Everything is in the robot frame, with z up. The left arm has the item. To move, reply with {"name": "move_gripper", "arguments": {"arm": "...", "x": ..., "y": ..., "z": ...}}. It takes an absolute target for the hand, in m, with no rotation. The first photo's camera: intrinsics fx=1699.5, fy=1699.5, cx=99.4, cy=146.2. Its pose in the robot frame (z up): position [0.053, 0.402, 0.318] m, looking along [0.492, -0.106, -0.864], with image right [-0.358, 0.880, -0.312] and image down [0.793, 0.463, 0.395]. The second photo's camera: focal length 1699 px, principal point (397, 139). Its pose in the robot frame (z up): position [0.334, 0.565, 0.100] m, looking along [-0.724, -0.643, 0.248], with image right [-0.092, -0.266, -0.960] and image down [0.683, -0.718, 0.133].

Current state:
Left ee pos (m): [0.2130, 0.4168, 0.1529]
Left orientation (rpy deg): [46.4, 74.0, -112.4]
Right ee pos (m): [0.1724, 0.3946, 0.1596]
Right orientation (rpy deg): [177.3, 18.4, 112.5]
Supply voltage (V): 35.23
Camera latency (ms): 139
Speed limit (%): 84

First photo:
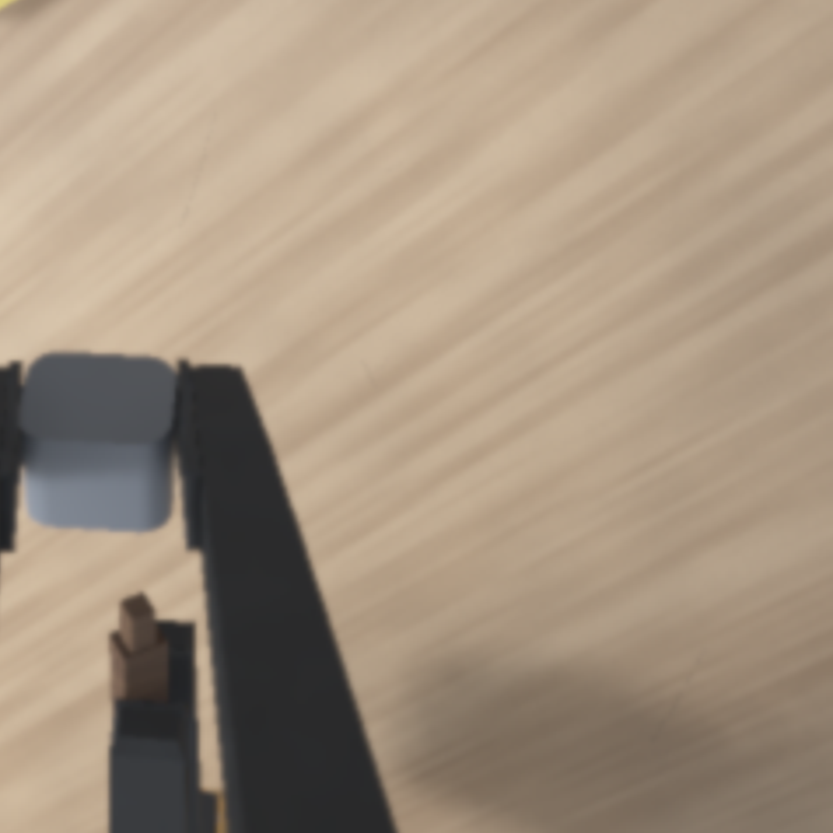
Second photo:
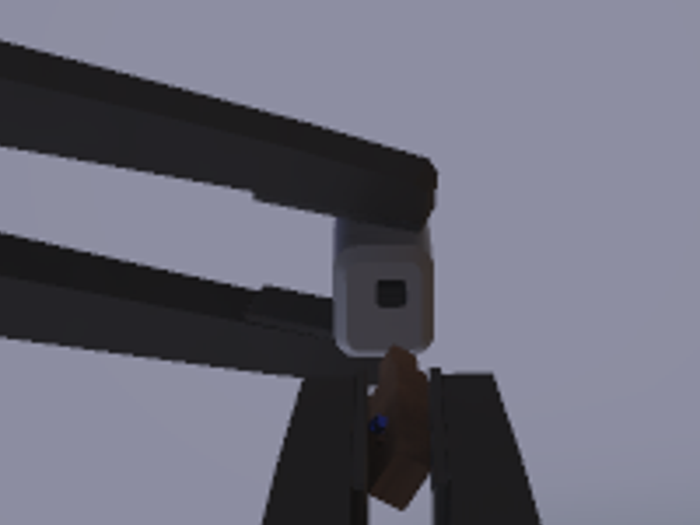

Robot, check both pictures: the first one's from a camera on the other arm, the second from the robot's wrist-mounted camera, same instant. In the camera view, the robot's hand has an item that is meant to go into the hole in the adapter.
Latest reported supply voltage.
35.23 V

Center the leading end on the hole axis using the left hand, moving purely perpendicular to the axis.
{"name": "move_gripper", "arguments": {"arm": "left", "x": 0.2135, "y": 0.4157, "z": 0.1535}}
